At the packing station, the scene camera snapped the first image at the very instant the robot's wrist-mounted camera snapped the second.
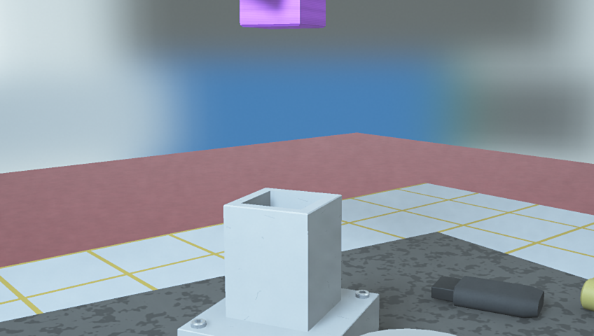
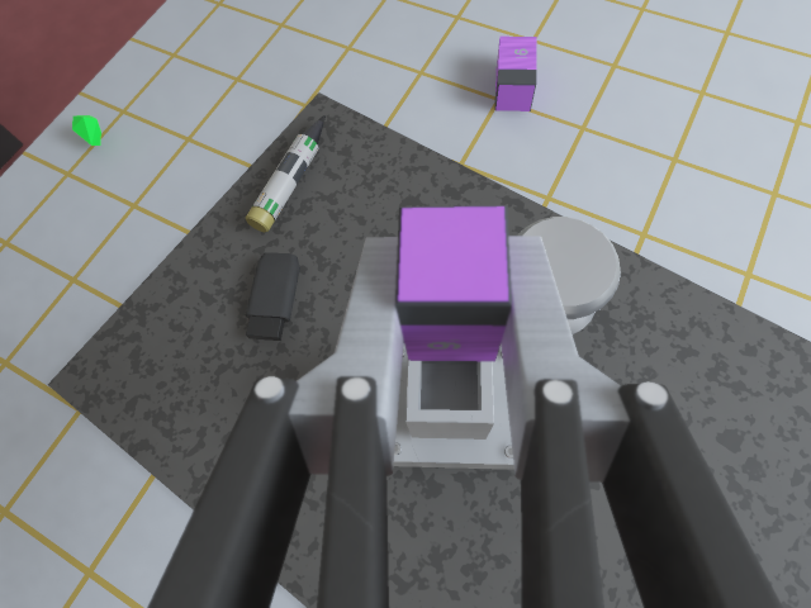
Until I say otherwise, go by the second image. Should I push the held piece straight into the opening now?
Yes. It's lined up and straight, so push it straight in.
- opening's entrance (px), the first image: (284, 199)
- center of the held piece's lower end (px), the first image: (283, 27)
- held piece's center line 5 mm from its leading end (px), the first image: (283, 13)
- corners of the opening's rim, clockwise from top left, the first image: (240, 203), (270, 190), (326, 195), (300, 209)
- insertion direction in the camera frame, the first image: [0.00, 0.98, 0.18]
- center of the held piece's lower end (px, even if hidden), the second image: (451, 321)
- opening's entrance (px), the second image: (449, 379)
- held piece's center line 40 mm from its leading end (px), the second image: (452, 254)
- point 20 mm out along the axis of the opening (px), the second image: (450, 365)
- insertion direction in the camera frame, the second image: [0.07, 0.38, 0.92]
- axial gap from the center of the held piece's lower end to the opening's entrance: 64 mm
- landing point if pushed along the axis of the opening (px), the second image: (449, 378)
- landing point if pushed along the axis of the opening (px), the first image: (285, 199)
